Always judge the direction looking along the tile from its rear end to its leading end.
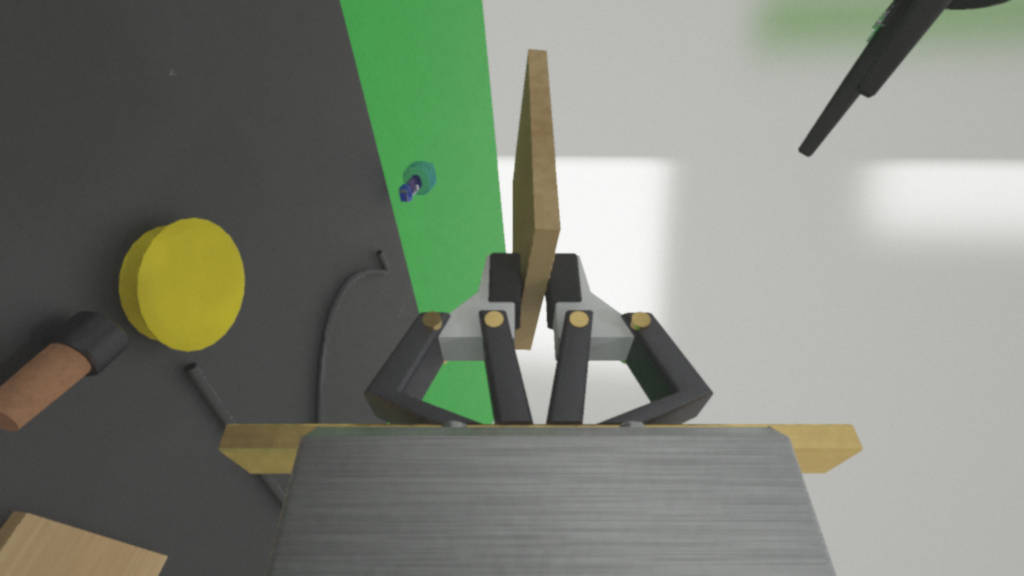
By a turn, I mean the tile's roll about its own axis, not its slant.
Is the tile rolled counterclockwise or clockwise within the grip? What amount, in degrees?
Clockwise, 5°
